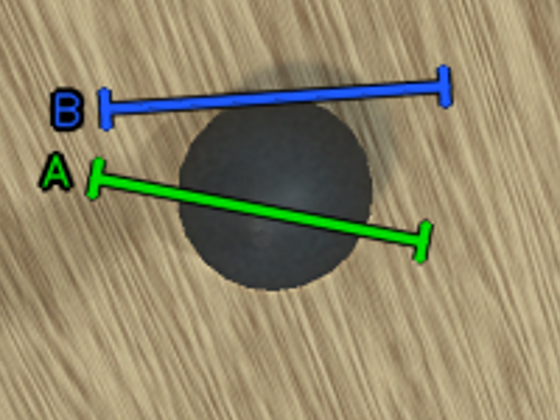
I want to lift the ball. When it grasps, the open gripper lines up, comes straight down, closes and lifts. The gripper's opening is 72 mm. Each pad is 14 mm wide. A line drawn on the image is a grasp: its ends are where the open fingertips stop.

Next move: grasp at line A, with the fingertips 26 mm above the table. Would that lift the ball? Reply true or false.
true
